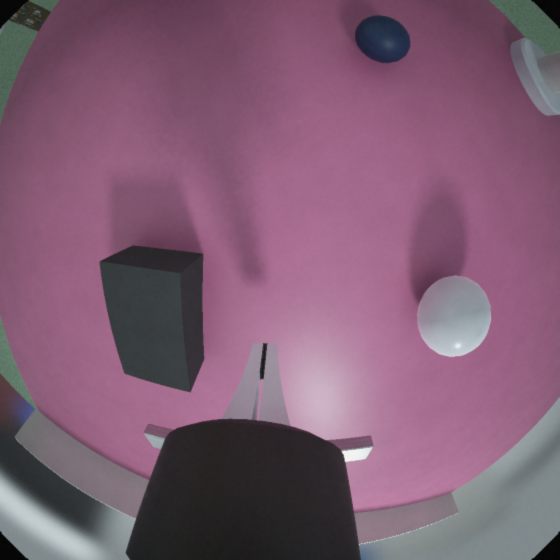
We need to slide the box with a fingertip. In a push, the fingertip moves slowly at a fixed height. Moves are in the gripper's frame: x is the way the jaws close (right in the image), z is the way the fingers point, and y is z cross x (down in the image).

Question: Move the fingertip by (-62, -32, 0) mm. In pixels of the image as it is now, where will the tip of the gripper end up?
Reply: (163, 297)

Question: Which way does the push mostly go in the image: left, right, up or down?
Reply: left

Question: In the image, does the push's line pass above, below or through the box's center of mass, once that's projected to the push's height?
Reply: Above it

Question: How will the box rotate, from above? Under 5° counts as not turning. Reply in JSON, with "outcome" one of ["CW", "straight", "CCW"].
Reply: {"outcome": "CCW"}

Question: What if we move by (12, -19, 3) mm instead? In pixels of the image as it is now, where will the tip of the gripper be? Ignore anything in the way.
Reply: (285, 318)
